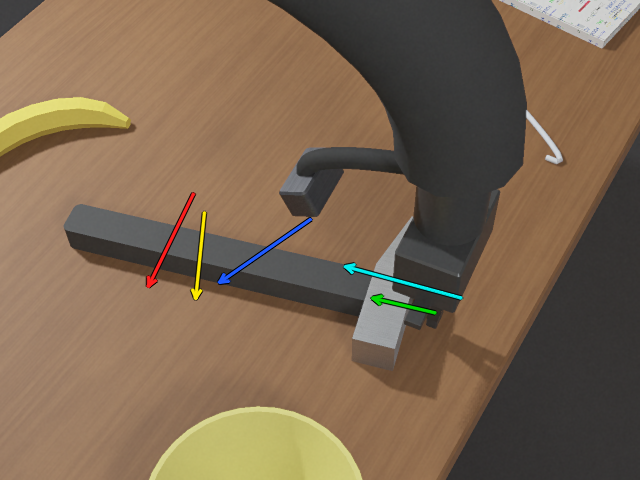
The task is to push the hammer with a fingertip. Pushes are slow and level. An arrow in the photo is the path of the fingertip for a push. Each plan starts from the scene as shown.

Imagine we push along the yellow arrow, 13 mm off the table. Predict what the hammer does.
It slides, and turns counterclockwise by about 25° (seen from above).

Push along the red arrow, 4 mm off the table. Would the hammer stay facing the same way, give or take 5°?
No
